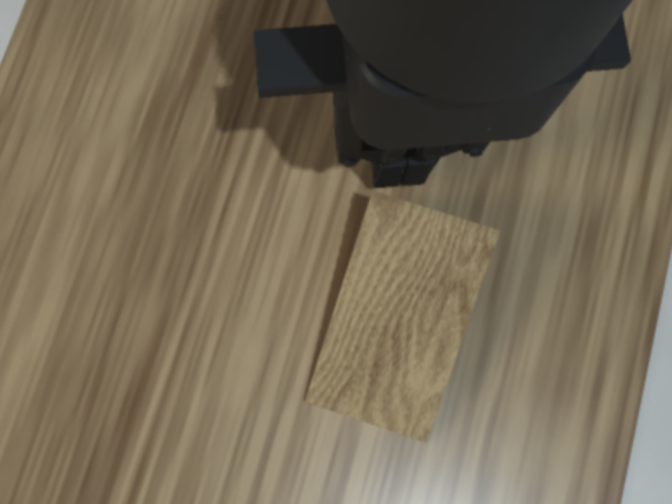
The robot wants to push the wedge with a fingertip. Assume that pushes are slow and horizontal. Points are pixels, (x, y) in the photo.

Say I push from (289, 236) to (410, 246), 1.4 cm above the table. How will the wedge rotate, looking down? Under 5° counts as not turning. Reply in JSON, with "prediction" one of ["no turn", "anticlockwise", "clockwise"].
{"prediction": "clockwise"}
